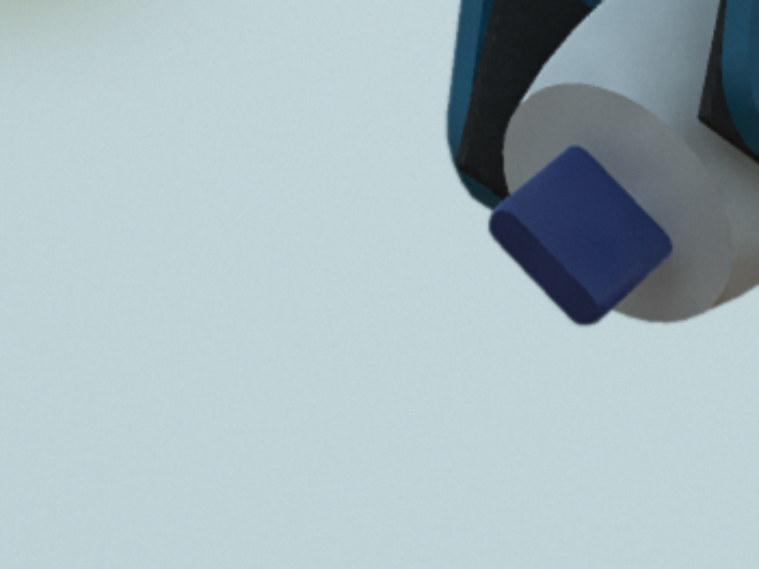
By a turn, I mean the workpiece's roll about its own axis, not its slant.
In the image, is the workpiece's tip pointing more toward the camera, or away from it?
toward

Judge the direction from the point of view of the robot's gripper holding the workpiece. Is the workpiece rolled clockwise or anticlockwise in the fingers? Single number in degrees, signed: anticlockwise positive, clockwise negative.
-28
